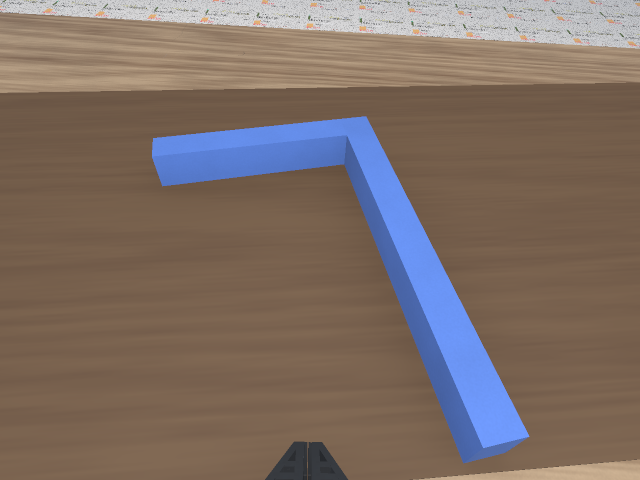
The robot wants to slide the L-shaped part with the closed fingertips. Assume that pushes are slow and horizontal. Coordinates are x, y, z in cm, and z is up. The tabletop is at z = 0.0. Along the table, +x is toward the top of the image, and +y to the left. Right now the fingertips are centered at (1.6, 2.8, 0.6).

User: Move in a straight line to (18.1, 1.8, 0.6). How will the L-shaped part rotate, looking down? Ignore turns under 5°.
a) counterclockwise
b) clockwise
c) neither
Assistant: c
